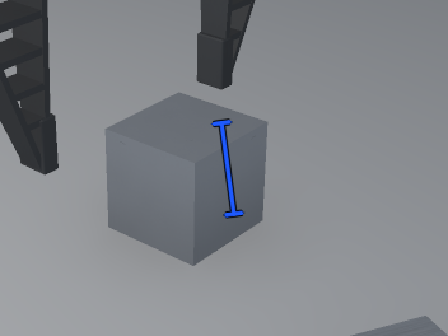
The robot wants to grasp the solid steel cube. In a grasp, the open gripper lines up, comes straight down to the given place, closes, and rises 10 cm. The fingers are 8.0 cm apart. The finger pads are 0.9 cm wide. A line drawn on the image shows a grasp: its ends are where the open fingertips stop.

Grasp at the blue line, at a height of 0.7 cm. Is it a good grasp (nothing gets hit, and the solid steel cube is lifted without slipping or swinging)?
No
